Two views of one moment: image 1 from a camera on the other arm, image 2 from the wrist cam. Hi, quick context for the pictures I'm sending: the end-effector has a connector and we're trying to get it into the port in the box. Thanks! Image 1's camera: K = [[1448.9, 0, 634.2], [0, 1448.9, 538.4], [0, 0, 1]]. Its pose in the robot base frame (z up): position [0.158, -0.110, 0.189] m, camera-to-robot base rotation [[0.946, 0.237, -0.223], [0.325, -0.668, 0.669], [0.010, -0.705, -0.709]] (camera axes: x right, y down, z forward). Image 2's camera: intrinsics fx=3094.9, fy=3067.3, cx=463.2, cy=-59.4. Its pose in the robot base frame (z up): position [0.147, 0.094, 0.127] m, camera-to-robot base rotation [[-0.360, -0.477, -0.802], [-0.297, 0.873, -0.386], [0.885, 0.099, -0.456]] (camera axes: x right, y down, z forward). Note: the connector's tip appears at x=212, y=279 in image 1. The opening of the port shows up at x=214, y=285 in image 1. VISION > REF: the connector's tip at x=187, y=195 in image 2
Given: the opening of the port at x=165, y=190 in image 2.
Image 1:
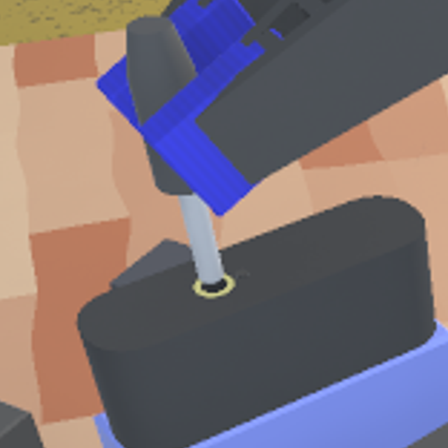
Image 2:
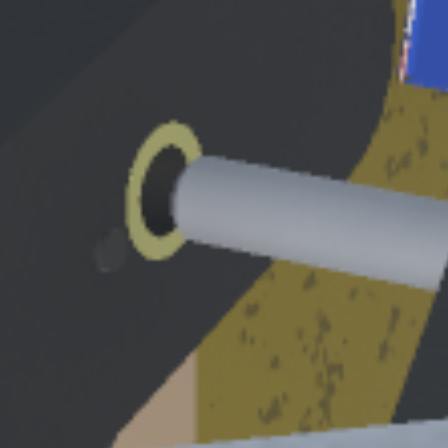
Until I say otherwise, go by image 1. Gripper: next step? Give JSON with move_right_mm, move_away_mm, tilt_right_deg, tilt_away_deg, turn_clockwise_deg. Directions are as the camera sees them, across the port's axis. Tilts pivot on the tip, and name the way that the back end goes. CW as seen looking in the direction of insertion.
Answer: {"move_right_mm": 0.1, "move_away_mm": -0.1, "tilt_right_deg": 1, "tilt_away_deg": -2, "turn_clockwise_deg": 0}
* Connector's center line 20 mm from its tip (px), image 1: x=184, y=167
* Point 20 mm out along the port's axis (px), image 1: x=188, y=176
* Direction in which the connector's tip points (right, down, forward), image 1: [0.01, 0.73, 0.69]
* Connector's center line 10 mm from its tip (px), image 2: x=377, y=233
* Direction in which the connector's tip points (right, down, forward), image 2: [-0.89, -0.13, 0.44]
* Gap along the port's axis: 1.2 mm
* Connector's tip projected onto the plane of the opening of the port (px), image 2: x=166, y=192
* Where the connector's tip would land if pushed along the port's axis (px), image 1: x=213, y=285
